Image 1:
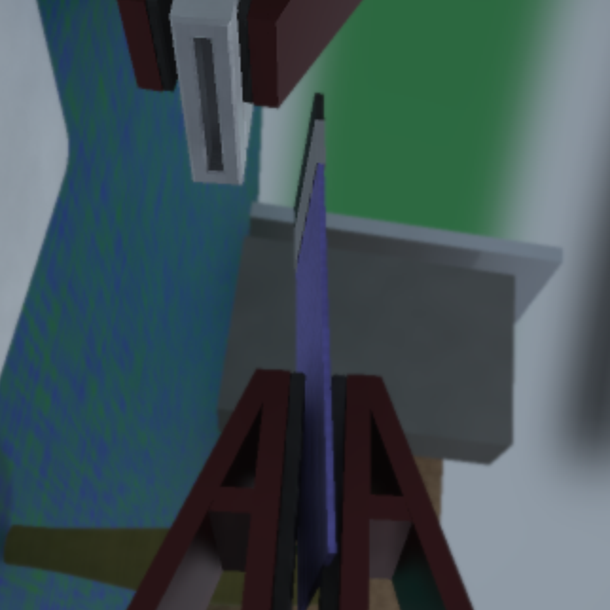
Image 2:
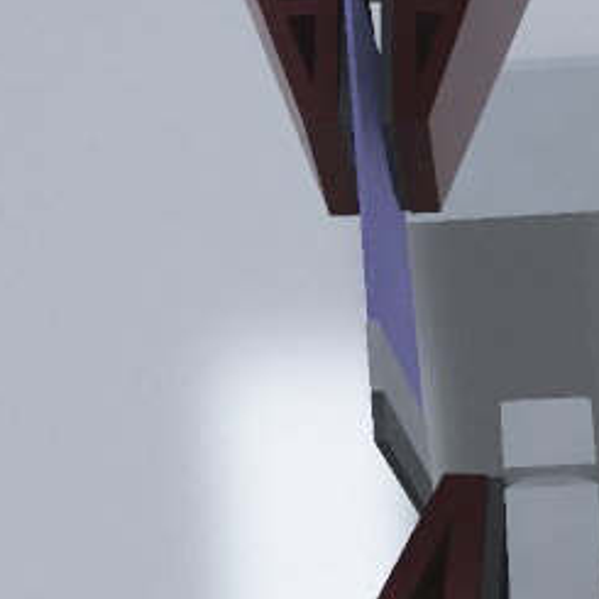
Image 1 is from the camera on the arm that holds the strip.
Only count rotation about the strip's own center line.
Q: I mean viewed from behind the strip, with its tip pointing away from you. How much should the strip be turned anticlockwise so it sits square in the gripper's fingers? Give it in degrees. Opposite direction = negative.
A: +7
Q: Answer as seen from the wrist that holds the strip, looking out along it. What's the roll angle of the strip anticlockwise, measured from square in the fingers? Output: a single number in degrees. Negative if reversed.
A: -7
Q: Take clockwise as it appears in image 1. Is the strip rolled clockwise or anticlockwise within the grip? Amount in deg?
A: 7 degrees clockwise
